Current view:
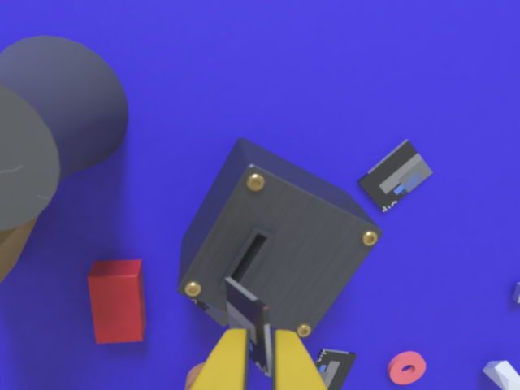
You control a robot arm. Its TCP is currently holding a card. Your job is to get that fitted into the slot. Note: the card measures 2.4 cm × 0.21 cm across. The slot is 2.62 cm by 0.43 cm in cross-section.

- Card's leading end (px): (229, 306)
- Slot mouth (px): (246, 262)
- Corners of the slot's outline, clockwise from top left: (257, 234), (267, 238), (235, 289), (226, 285)
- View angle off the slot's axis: 33°
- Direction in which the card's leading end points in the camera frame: [-0.45, -0.10, 0.89]

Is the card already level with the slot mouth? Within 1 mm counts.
No
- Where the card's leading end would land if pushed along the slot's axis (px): (228, 291)
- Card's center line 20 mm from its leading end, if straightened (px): (233, 344)
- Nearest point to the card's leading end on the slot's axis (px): (249, 276)

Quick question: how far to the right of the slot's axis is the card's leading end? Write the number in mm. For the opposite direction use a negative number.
-9.1

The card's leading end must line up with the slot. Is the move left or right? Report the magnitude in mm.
9.1 mm right

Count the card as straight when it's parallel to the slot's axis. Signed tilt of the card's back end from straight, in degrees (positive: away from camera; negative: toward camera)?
-13°

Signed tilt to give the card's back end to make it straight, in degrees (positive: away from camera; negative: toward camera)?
+13°

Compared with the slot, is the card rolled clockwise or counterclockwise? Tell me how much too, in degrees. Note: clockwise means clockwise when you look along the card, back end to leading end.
30° counterclockwise

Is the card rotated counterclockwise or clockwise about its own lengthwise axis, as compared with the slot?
Counterclockwise

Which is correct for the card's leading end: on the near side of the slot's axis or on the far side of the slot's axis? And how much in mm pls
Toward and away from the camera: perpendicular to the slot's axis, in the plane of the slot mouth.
12.4 mm to the far side
